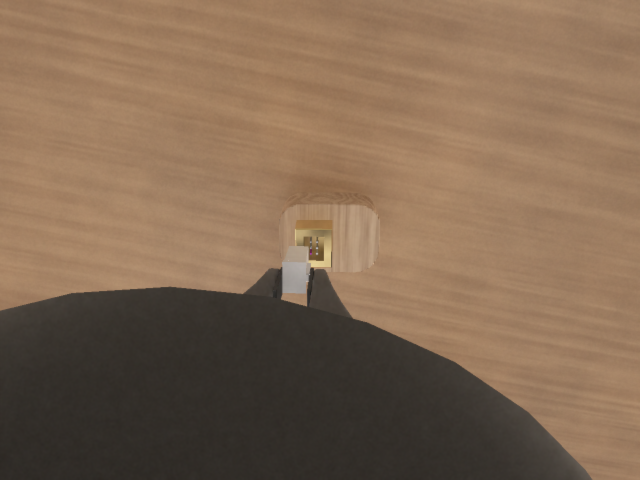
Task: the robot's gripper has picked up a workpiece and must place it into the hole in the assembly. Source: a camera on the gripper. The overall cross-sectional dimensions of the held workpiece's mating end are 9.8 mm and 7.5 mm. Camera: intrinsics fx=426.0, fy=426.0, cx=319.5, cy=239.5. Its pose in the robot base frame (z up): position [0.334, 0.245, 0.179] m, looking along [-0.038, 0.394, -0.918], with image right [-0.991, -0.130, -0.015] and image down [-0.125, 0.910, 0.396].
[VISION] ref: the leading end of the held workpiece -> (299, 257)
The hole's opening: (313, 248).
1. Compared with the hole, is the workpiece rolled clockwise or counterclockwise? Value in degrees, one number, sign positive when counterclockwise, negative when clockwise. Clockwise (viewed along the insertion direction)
0
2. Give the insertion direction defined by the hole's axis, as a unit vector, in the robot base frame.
[0.00, 0.00, -1.00]
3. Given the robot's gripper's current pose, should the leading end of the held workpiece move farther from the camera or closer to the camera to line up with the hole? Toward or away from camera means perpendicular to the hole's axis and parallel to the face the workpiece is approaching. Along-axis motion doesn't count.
Closer
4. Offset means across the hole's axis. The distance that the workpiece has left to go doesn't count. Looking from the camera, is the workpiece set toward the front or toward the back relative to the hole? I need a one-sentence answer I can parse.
It is set toward the back.
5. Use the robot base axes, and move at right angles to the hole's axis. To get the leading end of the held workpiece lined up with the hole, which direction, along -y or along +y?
-y
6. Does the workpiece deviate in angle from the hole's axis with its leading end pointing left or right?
Right
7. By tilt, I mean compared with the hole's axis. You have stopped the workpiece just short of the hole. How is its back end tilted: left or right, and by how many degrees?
Left, 2°
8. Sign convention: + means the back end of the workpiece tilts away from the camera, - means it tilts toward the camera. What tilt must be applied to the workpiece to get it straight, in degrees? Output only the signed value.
+8
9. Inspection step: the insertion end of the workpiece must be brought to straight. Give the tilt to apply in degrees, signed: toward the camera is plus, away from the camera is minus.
8°
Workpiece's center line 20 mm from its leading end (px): (294, 275)
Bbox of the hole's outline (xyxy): [303, 236, 324, 260]
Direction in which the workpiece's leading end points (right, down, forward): [0.03, -0.27, 0.96]
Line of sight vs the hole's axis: 25 degrees
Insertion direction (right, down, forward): [0.01, -0.40, 0.92]
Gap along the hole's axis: 2.3 mm
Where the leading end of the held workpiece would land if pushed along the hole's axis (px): (299, 255)
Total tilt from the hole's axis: 8 degrees
